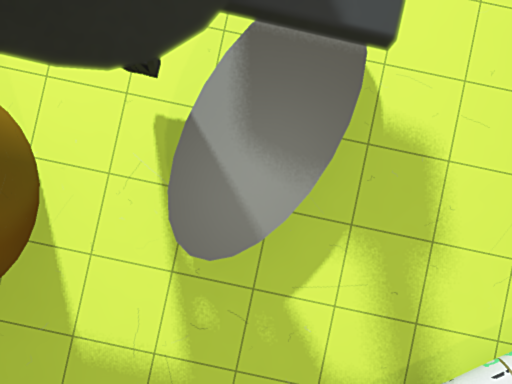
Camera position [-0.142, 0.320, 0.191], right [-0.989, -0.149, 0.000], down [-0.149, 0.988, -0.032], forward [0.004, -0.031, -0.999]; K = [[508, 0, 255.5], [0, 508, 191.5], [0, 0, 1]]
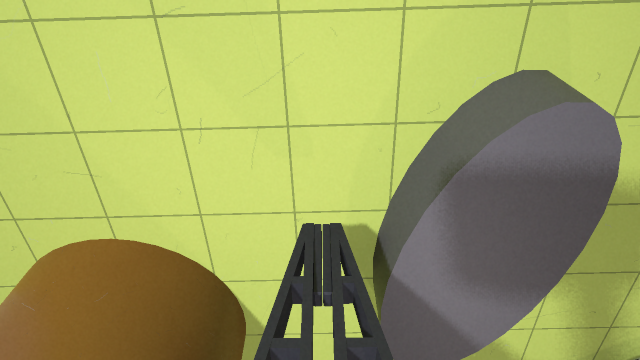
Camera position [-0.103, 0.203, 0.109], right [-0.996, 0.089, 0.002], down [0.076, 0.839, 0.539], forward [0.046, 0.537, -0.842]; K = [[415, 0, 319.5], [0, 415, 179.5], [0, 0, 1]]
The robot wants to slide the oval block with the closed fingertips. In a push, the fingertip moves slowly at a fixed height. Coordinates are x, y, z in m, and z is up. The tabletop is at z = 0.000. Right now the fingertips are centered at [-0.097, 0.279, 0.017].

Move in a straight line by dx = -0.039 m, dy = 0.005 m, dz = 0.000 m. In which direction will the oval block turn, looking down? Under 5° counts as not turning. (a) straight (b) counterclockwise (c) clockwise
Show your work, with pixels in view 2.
The push goes from [322, 229] to [459, 233].
In view 2, it goes mostly right.
The center of mass is at [470, 239]. Projected to the push's height, it's at [476, 252].
The push's line passes above the center of mass.
Pushing right, above the center of mass, turns it clockwise.
Answer: c
